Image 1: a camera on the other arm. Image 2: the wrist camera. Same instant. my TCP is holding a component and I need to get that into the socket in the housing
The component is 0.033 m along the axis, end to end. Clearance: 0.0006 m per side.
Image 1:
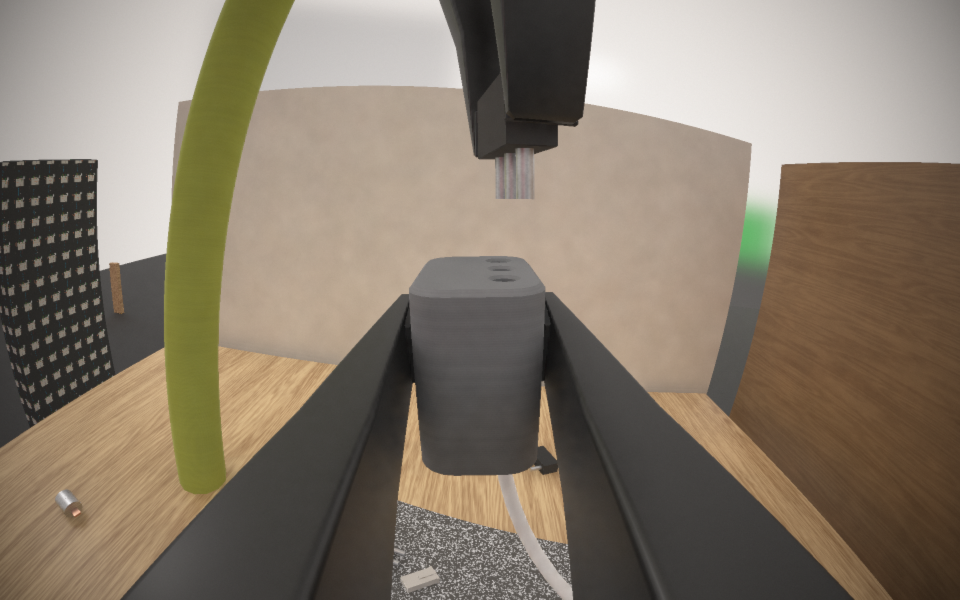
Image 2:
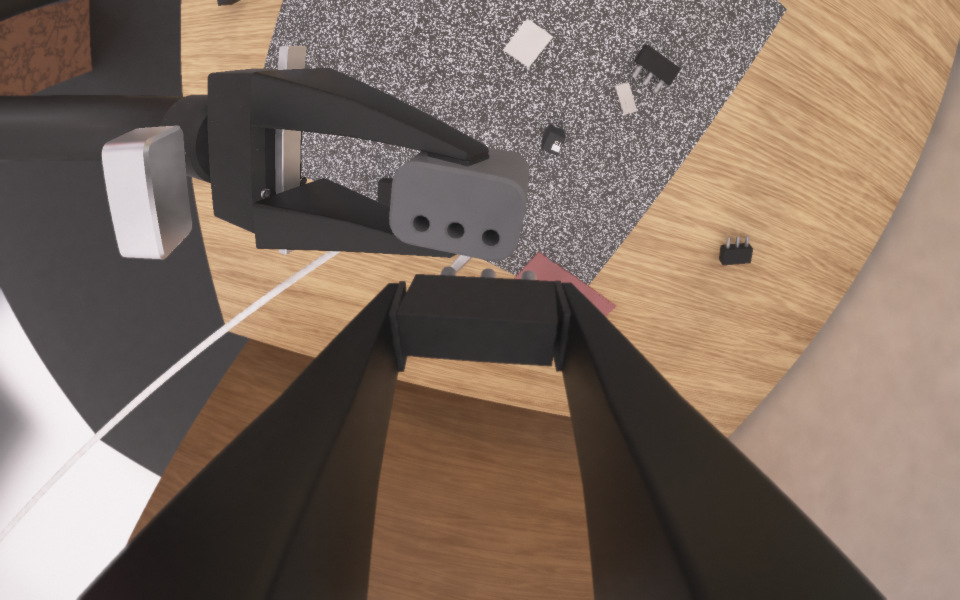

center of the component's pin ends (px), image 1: (513, 199)
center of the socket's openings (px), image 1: (501, 268)
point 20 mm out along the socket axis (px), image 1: (500, 189)
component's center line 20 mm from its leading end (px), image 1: (512, 129)
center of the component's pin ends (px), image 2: (488, 275)
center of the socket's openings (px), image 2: (455, 231)
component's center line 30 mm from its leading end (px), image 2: (476, 334)
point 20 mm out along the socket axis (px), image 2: (442, 257)
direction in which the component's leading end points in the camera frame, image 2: [0.11, -0.52, 0.85]
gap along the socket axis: 17.2 mm
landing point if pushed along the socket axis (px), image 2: (494, 251)
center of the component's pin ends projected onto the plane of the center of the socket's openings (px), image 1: (513, 259)

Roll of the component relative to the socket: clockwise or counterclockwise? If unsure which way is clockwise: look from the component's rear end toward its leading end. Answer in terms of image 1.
counterclockwise

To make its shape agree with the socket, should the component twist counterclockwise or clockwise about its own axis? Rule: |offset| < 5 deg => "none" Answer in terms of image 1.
clockwise

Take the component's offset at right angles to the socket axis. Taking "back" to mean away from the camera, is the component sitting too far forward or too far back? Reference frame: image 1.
too far back

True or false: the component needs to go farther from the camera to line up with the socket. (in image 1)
False

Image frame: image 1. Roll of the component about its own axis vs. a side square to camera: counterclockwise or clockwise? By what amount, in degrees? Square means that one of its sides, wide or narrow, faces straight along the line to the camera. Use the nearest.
counterclockwise, 15 deg

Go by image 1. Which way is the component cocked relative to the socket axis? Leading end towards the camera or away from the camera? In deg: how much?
towards, 1 deg

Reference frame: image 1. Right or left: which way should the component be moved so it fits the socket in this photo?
left
